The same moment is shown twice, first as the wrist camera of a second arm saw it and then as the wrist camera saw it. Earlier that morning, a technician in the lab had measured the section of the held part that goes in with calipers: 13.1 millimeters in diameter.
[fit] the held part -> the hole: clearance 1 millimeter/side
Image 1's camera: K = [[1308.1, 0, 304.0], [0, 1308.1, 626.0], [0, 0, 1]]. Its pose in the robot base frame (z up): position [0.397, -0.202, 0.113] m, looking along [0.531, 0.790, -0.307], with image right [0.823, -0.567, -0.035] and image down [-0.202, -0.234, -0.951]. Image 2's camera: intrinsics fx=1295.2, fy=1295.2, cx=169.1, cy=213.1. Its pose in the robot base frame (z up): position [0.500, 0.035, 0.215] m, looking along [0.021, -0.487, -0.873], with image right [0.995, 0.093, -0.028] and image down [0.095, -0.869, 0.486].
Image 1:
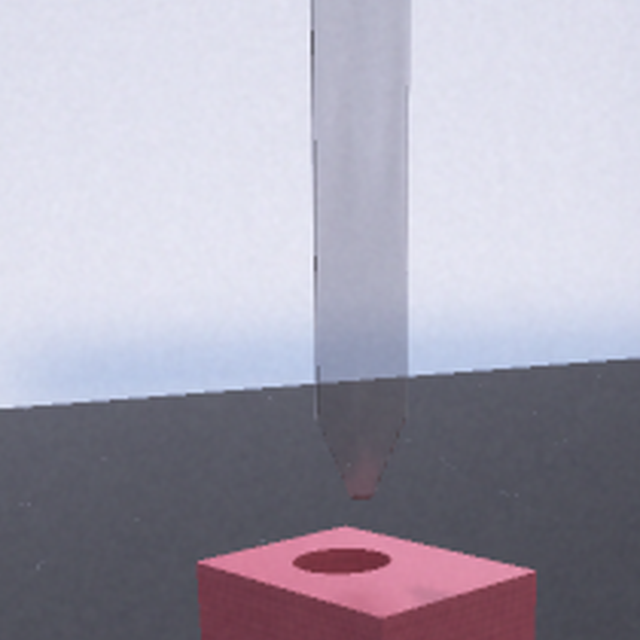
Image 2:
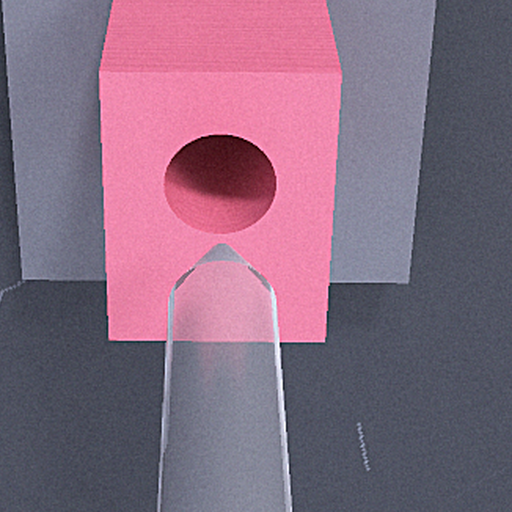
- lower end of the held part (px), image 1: (361, 497)
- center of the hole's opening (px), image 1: (342, 560)
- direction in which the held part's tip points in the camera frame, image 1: [0.02, 0.94, 0.33]
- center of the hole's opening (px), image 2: (220, 185)
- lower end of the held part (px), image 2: (221, 254)
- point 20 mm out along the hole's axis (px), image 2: (221, 262)
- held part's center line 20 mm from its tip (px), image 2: (222, 347)
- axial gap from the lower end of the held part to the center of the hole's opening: 10.5 mm
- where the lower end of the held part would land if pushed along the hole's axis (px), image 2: (221, 214)
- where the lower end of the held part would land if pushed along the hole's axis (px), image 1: (362, 565)

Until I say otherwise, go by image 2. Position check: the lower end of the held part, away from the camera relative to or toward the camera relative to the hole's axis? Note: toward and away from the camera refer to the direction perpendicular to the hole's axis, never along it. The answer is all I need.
away

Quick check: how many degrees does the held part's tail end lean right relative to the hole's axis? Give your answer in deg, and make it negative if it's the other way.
0
